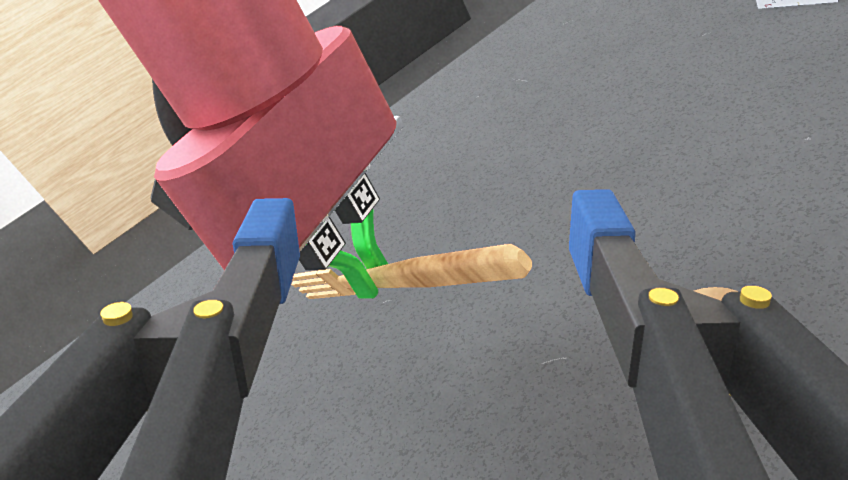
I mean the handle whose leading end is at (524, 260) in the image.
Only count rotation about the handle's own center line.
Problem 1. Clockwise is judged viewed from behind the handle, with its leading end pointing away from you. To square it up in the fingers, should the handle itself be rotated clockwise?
no

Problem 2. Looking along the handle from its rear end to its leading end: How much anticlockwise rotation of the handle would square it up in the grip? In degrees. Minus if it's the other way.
11
